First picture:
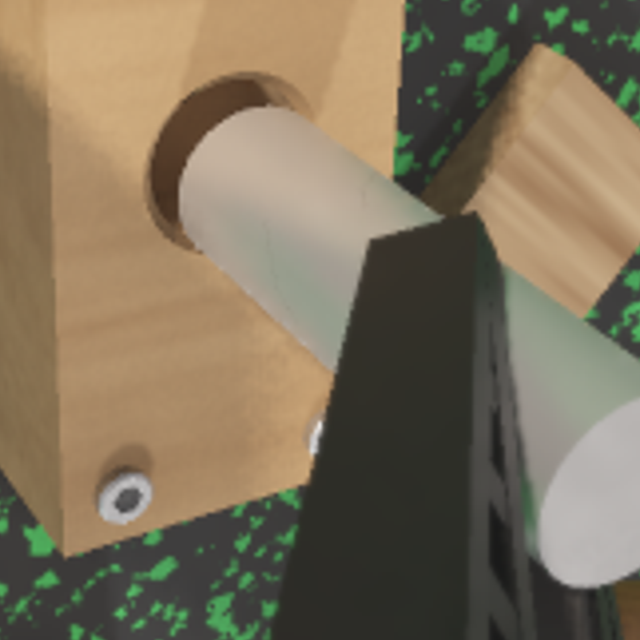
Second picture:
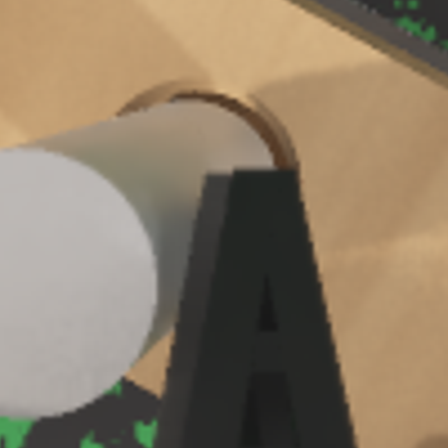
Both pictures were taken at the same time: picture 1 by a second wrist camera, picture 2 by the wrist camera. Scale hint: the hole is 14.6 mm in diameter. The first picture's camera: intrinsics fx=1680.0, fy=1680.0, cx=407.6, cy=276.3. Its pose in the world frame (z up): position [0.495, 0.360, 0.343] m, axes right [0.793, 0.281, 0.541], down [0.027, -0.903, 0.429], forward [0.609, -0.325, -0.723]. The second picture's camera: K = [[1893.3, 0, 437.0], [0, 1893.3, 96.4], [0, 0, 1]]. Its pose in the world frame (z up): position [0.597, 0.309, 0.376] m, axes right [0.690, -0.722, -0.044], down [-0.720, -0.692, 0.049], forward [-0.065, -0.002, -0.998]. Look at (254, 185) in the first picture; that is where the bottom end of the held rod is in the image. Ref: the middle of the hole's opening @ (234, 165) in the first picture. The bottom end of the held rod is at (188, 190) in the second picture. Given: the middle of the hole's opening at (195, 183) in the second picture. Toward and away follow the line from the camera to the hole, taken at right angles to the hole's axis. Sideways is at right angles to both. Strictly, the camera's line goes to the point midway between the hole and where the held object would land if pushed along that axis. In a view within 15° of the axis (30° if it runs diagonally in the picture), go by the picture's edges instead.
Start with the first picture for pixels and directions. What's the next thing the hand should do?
It's lined up and straight, so guide it straight in.
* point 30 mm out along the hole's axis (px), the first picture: (429, 325)
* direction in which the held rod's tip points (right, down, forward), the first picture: [-0.54, -0.43, 0.72]
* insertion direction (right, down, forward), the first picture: [-0.54, -0.43, 0.72]
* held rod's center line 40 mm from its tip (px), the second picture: (63, 261)
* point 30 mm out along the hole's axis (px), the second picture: (114, 228)
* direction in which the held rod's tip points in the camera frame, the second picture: [0.04, -0.05, 1.00]
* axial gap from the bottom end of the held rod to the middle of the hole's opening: 3.8 mm
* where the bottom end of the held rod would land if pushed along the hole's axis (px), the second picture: (196, 186)
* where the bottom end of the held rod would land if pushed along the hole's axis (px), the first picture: (233, 167)

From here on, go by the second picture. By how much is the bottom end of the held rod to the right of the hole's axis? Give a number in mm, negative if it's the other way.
+0.1
